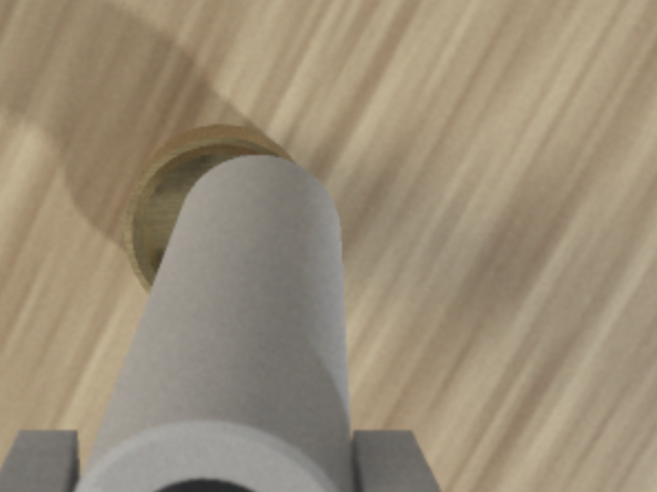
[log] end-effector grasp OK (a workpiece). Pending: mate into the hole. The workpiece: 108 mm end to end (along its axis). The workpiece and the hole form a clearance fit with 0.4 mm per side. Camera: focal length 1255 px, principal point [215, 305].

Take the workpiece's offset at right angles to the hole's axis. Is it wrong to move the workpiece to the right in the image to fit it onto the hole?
Yes
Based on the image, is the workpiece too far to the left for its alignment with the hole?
No
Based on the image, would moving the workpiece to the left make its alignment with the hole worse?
No
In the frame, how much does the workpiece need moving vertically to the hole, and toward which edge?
3 mm, toward the bottom edge
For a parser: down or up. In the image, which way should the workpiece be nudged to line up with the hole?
down
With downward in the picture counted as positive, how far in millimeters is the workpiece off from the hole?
-3 mm
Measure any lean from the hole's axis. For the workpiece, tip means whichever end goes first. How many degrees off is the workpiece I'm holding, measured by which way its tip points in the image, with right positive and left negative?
4°
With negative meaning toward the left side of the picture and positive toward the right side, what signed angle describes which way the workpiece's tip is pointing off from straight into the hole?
+4°
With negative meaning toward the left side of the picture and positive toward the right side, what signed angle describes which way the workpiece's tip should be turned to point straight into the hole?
-4°
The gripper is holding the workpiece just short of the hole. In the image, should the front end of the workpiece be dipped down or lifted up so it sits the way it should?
down
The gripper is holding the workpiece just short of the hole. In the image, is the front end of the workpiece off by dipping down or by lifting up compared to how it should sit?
up
